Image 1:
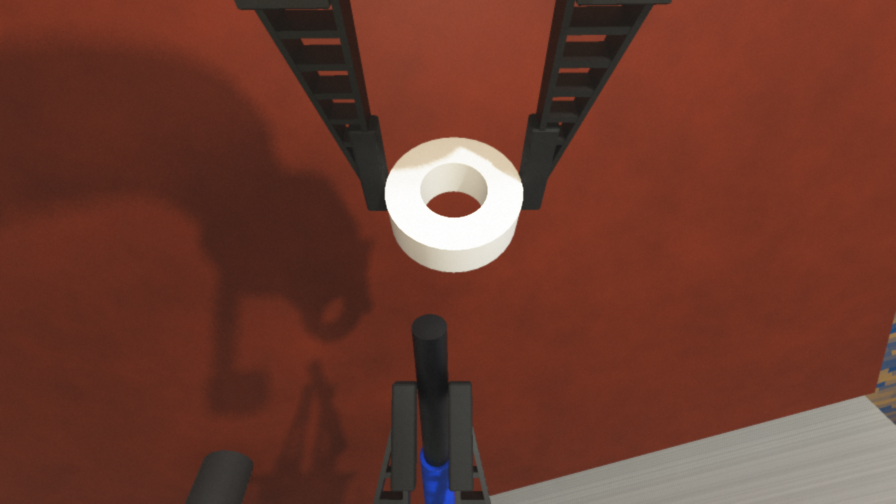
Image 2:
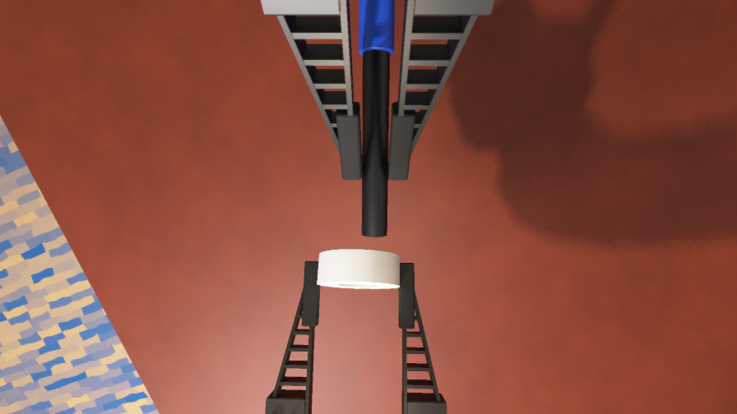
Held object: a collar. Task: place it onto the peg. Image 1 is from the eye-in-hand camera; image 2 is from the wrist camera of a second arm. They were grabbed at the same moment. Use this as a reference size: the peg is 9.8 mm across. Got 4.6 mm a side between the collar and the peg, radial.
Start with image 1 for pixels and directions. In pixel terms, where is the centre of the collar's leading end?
(453, 216)

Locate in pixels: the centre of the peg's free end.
(429, 326)

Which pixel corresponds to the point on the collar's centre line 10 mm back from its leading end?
(453, 197)

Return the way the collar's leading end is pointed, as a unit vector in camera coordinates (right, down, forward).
[0.00, 0.47, 0.88]

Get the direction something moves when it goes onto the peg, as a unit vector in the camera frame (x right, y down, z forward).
[0.02, 0.81, 0.59]

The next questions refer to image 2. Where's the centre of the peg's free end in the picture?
(374, 234)

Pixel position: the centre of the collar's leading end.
(359, 255)

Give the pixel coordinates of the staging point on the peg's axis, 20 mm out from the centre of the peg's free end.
(373, 283)

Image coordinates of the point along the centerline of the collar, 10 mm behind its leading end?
(358, 277)

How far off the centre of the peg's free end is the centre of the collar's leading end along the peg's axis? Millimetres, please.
17.5 mm

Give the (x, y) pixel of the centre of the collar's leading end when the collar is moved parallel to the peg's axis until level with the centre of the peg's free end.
(359, 219)

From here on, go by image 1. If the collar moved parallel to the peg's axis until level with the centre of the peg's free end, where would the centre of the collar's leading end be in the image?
(454, 261)

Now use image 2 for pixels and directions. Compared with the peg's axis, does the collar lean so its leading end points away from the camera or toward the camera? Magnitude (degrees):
26° away

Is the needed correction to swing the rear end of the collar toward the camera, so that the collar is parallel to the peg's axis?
No

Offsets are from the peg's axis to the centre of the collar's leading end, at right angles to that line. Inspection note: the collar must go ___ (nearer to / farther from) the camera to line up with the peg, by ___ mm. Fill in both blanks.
Nearer to, 29.6 mm

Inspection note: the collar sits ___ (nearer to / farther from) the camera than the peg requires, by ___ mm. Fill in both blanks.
Farther from, 29.6 mm
